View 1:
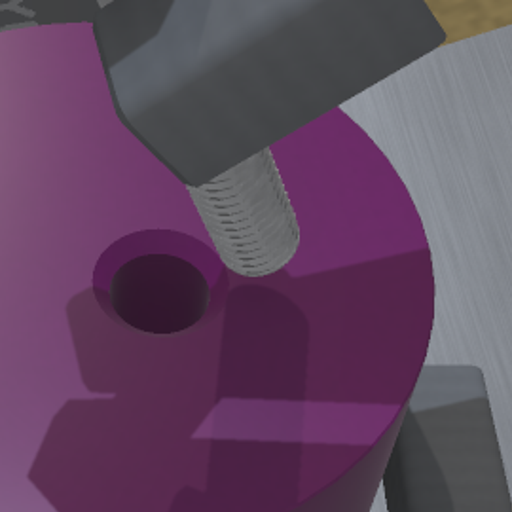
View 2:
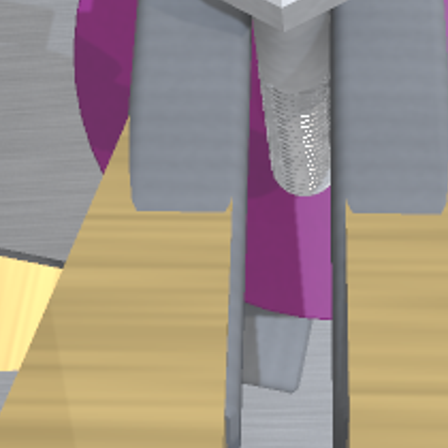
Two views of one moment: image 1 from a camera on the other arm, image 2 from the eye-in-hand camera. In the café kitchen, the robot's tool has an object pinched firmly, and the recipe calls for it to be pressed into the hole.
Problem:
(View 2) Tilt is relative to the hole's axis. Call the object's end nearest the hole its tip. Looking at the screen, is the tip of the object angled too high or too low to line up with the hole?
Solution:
Too low

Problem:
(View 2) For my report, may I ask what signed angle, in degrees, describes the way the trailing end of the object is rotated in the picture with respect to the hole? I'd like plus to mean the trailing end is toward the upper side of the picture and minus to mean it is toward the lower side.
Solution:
+21°

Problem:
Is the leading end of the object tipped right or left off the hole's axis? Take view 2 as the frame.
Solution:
Right

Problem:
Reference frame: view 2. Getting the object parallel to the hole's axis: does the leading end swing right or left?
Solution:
Left

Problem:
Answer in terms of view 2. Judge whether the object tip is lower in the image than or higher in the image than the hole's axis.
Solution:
Lower

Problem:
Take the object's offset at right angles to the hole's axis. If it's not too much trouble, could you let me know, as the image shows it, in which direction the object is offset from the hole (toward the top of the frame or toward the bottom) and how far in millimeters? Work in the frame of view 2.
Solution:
Toward the bottom of the frame, 6.9 mm

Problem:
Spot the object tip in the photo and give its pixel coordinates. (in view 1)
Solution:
(260, 242)

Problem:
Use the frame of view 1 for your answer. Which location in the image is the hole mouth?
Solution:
(160, 282)

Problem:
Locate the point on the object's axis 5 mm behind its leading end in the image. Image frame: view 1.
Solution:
(243, 204)

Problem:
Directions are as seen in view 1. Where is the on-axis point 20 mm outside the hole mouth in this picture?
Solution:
(182, 78)

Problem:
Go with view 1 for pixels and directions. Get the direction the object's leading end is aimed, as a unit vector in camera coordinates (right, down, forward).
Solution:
[0.32, 0.37, 0.87]

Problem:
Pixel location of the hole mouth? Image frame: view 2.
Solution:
(309, 93)

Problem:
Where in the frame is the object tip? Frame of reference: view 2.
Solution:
(305, 166)

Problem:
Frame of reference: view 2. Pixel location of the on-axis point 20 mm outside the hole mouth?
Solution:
(312, 70)

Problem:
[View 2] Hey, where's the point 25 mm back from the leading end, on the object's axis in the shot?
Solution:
(292, 32)

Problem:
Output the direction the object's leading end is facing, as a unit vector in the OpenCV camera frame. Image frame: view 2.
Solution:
[0.05, 0.42, 0.91]

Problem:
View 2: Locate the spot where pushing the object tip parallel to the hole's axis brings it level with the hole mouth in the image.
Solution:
(304, 168)

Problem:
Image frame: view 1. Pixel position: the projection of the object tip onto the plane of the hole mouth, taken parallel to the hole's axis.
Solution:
(254, 273)

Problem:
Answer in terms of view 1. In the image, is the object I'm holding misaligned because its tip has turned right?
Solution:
Yes

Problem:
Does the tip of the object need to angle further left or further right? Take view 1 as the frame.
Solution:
Further left
